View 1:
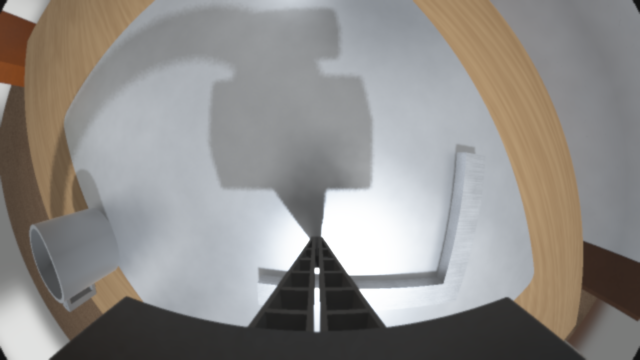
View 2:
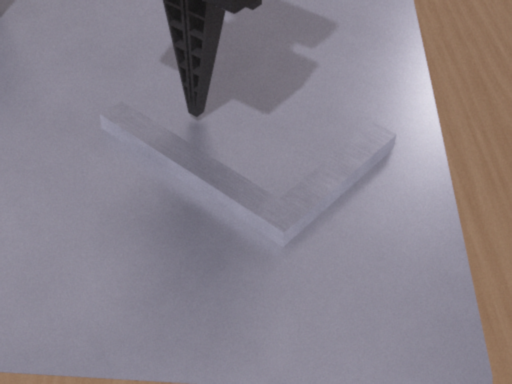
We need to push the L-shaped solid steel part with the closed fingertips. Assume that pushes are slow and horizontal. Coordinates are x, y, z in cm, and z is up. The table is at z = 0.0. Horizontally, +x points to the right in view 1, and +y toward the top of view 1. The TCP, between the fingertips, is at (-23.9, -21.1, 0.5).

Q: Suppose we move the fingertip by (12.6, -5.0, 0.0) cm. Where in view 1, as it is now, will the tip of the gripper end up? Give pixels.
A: (461, 284)

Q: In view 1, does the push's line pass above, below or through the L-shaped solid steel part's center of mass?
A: Through it

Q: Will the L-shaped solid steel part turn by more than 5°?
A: No

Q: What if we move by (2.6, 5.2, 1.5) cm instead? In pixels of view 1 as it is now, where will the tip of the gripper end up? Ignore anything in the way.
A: (361, 165)
